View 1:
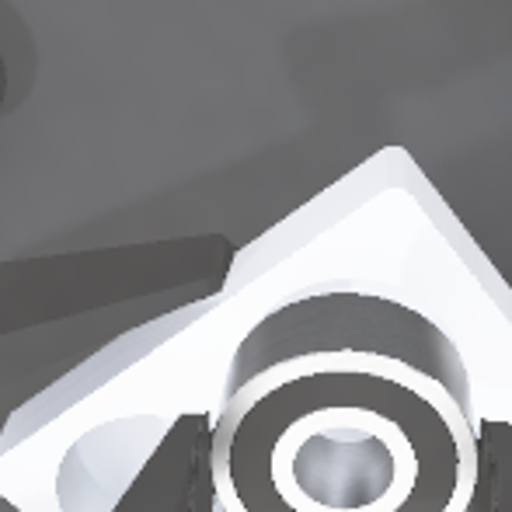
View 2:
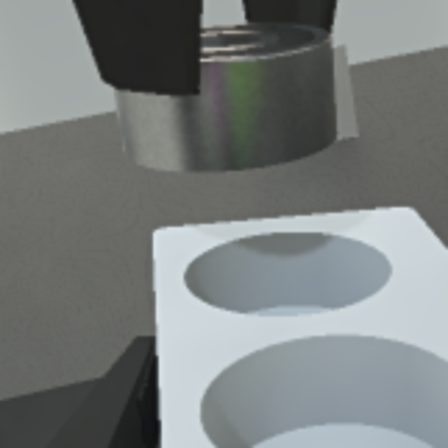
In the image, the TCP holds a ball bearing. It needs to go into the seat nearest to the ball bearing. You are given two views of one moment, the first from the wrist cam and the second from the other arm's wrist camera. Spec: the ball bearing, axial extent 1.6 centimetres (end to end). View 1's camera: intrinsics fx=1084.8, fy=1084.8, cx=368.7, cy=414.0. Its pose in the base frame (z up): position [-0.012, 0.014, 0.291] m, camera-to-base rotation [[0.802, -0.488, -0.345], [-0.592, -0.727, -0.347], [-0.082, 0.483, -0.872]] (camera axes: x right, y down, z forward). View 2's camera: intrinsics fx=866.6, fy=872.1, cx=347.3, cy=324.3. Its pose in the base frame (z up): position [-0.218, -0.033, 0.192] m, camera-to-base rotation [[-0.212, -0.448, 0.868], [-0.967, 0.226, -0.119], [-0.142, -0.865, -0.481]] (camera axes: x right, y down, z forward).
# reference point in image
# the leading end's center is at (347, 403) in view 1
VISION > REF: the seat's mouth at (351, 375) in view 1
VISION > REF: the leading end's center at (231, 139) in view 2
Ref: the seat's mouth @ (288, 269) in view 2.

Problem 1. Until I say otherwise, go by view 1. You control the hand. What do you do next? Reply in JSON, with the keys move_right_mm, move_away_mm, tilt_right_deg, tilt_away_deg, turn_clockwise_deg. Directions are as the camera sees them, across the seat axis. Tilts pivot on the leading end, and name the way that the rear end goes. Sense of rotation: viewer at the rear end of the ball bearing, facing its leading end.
{"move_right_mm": 0.6, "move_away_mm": 9.8, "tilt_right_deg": 1, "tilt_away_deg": 2, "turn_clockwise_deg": 0}

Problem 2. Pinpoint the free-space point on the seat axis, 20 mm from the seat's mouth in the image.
(350, 446)

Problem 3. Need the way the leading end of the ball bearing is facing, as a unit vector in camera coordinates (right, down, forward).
[0.01, -0.55, 0.84]

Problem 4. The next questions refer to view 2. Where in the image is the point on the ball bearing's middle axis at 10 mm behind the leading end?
(225, 80)

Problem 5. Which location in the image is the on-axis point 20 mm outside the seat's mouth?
(283, 161)

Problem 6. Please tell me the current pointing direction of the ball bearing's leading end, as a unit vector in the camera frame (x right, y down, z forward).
[0.04, 0.89, 0.46]

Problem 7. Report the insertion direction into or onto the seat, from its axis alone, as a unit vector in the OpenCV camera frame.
[0.01, 0.89, 0.46]

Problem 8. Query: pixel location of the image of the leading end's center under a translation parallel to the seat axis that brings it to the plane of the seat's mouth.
(240, 261)

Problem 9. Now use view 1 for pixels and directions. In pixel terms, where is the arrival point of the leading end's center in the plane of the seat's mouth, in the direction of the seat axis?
(349, 325)
